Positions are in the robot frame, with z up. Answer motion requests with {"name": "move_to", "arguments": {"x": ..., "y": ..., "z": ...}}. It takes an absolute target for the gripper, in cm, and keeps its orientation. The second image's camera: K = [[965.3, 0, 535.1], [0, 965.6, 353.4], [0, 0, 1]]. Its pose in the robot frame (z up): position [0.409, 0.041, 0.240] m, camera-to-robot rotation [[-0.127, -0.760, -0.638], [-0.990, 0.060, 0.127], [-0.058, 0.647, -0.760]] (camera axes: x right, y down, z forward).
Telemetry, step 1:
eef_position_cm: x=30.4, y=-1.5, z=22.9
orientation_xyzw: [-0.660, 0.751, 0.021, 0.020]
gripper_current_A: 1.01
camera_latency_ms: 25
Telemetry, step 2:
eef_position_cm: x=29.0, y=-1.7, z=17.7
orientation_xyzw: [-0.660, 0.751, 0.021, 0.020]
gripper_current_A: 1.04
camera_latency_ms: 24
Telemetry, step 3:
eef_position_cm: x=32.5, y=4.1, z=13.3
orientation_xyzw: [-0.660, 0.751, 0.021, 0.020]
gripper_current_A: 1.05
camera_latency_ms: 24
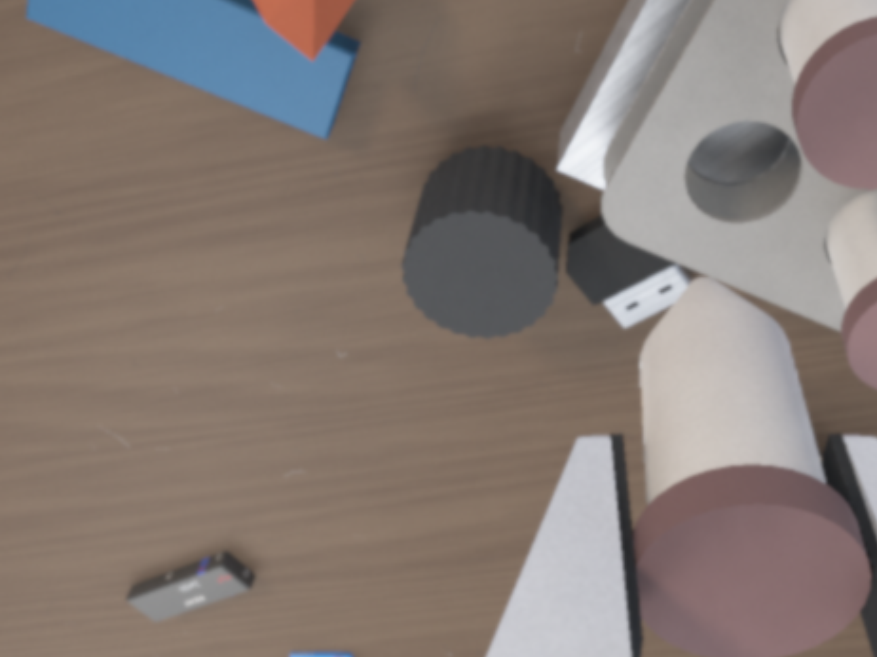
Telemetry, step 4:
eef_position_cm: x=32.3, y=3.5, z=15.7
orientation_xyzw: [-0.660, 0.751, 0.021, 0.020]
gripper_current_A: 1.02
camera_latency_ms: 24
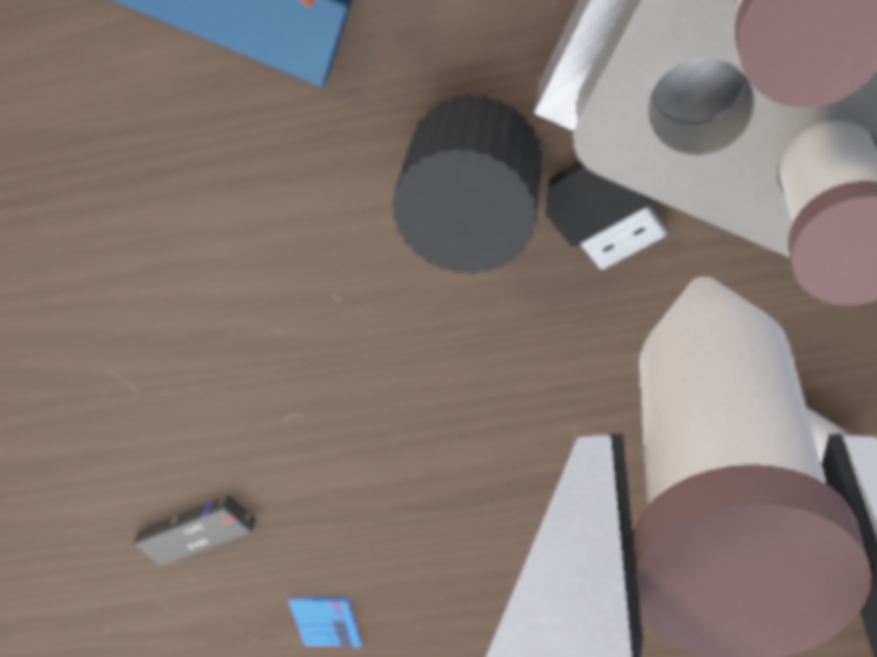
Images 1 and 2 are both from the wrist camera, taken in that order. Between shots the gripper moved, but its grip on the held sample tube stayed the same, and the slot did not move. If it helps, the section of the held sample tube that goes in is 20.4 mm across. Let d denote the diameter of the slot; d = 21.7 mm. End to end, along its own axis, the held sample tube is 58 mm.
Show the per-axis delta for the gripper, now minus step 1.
x=1.9, y=5.0, z=-7.2
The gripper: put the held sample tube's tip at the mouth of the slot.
{"name": "move_to", "arguments": {"x": 32.0, "y": 3.1, "z": 9.1}}
